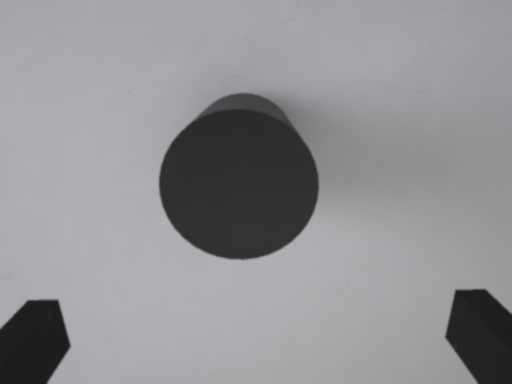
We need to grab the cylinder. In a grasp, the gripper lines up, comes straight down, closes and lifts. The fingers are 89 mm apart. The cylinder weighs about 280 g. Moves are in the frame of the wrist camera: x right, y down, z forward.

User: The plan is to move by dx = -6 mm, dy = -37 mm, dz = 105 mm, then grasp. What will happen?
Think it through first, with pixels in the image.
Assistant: Open fingertips: (164, 178) and (327, 174)
Their height above the table: 45 mm
Way in: clear.
The fingers overlap it by 41 mm from their tips.
Width at the pads: 67 mm
Once gripped, the pads press on it head-on.
Weight: about 280 g
Center of mass: (242, 163), 7 mm horizontally from the middle of where it's gripped
The pads can hold that.
Answer: It's held firmly, and lifts cleanly.
